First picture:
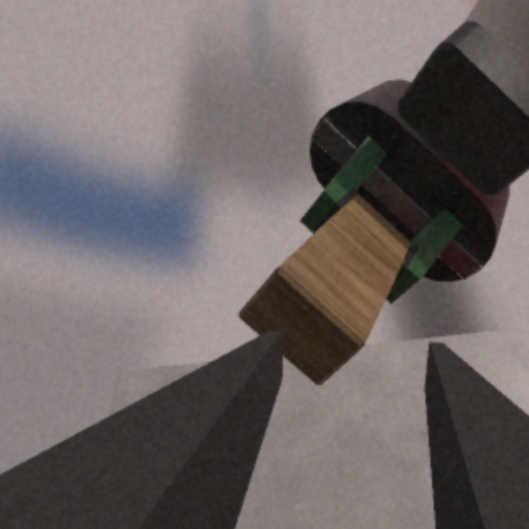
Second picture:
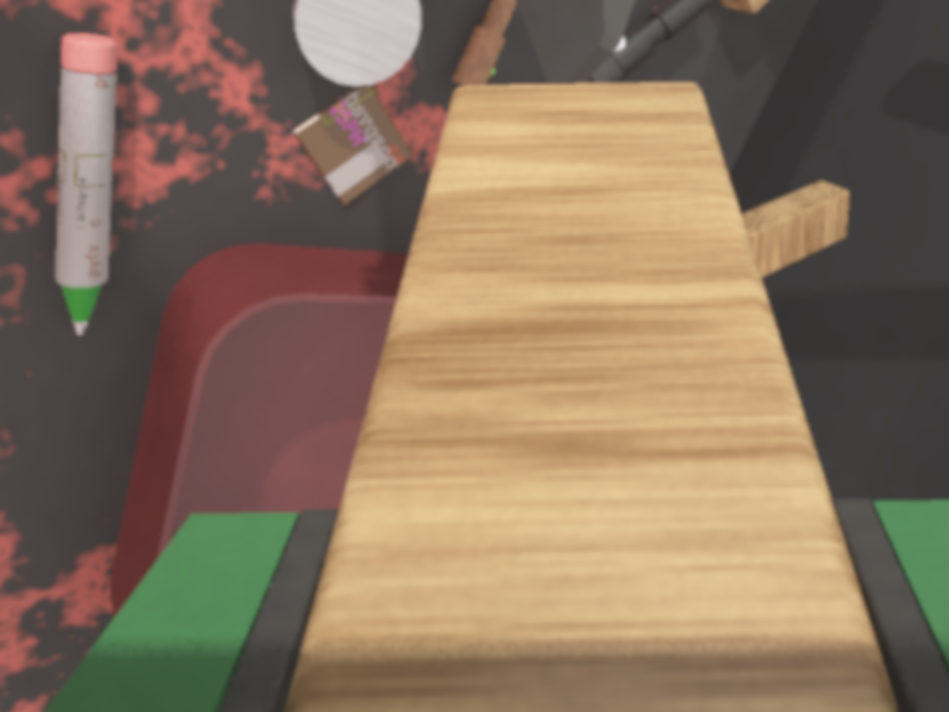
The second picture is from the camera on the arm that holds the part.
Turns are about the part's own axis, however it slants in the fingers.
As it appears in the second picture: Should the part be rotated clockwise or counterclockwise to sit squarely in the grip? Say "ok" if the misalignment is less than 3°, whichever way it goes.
ok
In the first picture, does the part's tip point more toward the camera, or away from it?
Toward
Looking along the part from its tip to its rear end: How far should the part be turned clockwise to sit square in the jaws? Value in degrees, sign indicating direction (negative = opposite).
0
